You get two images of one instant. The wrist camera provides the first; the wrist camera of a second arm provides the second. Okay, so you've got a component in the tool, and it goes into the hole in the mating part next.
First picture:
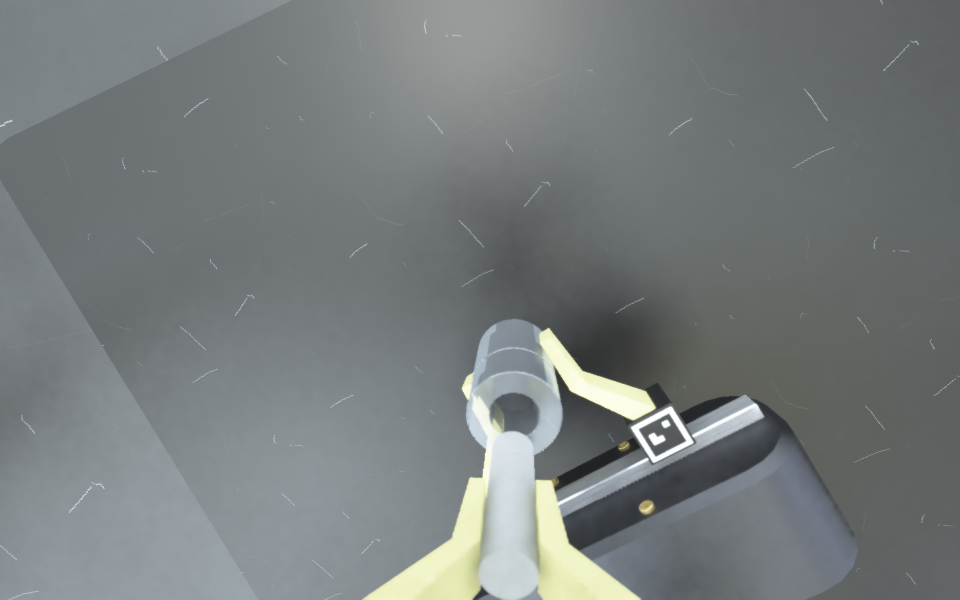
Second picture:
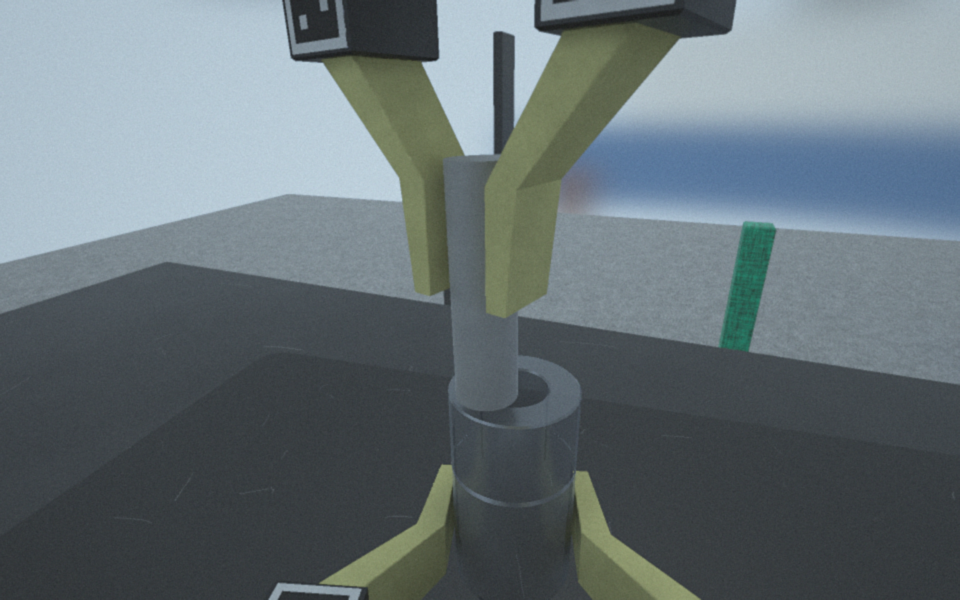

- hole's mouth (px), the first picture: [514, 416]
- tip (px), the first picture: [512, 449]
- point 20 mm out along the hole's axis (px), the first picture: [514, 454]
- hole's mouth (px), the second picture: [514, 386]
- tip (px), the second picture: [486, 393]
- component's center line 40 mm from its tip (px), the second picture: [481, 193]
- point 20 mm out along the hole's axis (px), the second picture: [515, 301]
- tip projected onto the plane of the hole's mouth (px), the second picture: [487, 405]
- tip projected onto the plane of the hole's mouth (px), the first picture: [512, 444]

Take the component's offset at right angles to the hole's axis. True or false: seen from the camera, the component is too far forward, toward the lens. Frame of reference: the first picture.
False

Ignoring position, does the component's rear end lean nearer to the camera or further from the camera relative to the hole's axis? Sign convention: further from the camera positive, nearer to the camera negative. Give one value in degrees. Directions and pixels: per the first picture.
0

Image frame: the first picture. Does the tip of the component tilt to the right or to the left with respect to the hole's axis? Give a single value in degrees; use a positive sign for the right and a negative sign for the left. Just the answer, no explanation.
1
